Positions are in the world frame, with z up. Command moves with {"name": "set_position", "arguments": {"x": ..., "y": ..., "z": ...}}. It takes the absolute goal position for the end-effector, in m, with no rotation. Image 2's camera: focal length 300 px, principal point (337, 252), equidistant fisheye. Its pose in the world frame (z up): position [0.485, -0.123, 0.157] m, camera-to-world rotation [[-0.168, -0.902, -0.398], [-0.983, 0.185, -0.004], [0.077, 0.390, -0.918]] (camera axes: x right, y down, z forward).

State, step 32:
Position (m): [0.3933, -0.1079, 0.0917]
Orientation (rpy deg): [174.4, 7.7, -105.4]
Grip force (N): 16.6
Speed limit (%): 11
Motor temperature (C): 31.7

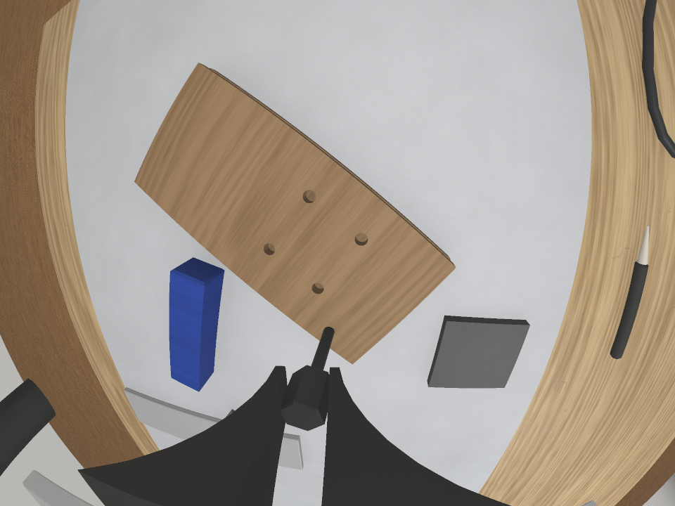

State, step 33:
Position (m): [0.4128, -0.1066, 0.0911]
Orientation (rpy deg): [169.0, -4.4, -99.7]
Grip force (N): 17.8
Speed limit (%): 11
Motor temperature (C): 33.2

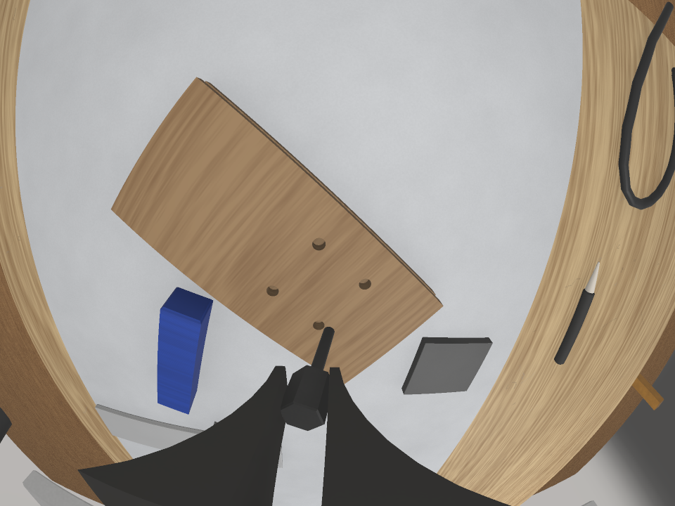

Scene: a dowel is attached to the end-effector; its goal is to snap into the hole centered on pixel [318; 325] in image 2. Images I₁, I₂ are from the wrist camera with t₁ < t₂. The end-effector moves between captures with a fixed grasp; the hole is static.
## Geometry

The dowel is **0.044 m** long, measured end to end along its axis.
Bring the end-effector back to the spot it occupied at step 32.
{"name": "set_position", "arguments": {"x": 0.3933, "y": -0.1079, "z": 0.0917}}
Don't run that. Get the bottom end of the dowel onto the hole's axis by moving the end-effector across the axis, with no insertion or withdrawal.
{"name": "set_position", "arguments": {"x": 0.4152, "y": -0.1029, "z": 0.0911}}
